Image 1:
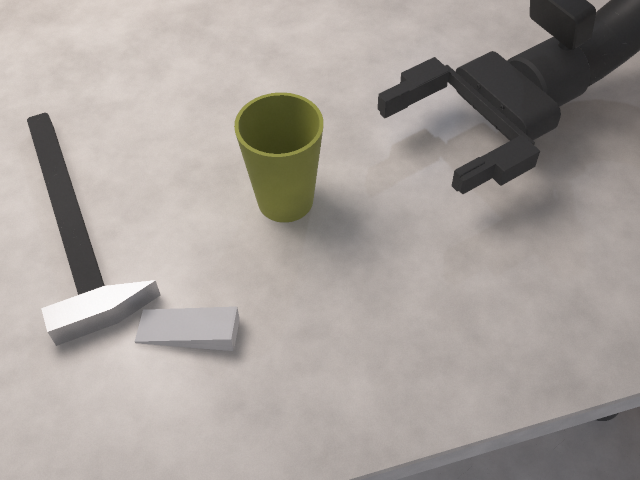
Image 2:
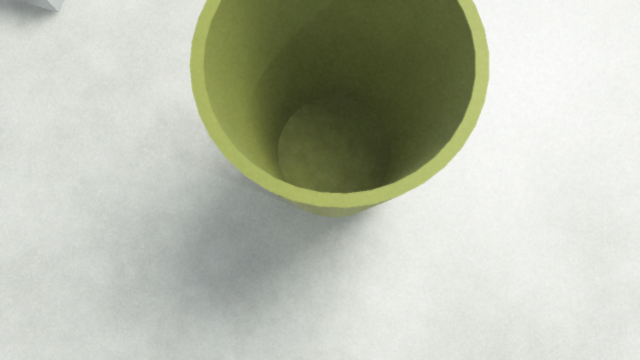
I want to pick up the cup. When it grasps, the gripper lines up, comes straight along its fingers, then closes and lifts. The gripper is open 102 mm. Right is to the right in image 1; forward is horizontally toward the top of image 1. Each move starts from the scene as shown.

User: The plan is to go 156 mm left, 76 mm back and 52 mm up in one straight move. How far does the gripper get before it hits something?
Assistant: About 93 mm

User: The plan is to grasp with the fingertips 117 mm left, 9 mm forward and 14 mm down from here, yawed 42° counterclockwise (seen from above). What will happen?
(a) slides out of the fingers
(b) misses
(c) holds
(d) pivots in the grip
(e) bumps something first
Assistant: b

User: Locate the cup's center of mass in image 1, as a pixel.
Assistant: [282, 165]

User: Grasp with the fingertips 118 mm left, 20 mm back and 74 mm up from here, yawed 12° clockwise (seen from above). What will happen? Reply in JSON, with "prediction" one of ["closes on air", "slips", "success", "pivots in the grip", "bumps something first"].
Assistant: {"prediction": "closes on air"}

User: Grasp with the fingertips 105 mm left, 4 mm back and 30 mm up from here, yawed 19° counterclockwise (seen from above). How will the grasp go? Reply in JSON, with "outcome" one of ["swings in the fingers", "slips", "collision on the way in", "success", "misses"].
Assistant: {"outcome": "slips"}

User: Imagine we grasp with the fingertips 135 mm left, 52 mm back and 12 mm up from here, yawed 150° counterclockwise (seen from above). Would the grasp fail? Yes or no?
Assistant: Yes

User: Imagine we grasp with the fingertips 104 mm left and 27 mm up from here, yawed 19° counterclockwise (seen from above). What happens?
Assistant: It slips out as the fingers close.

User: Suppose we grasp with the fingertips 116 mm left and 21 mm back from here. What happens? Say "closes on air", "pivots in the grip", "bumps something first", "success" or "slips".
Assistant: success

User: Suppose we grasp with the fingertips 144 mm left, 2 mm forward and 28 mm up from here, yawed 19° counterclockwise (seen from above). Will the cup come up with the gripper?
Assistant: No.
